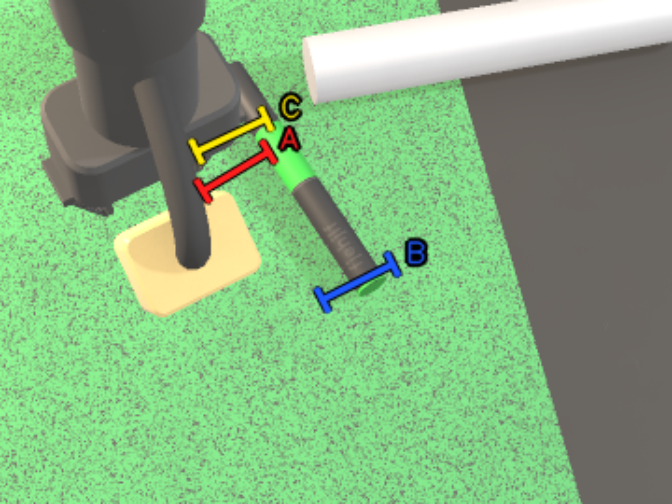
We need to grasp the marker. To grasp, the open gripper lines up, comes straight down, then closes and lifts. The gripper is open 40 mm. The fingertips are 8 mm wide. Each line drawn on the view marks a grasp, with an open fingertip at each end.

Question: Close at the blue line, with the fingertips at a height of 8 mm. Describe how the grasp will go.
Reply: It's held firmly, and lifts cleanly.
